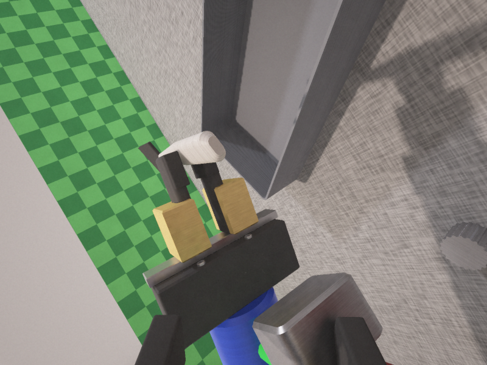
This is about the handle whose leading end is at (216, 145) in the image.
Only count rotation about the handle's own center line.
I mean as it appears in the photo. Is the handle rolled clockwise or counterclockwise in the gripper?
counterclockwise
